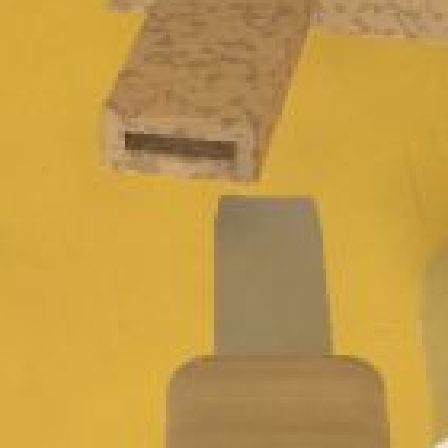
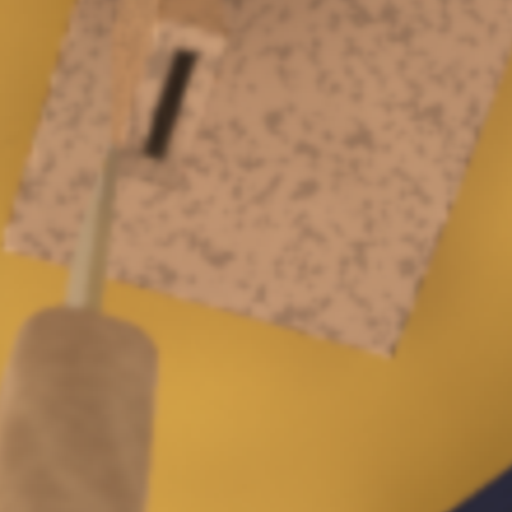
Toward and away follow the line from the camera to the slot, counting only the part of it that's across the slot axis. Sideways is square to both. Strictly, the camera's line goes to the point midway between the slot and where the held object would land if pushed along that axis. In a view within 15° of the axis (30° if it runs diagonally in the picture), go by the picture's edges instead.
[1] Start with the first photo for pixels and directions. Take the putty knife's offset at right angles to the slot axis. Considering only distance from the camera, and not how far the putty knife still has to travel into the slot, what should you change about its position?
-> Move it closer to the camera
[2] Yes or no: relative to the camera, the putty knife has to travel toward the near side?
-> Yes
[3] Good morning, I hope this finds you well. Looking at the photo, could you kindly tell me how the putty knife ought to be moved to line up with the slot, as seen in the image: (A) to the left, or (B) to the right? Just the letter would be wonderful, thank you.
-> A
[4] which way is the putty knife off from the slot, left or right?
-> right
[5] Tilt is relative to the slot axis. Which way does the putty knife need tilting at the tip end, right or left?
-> Right
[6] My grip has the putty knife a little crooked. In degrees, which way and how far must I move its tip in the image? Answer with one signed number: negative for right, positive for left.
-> -10.4°
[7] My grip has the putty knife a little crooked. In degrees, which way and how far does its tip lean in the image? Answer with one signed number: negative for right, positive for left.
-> 10.4°
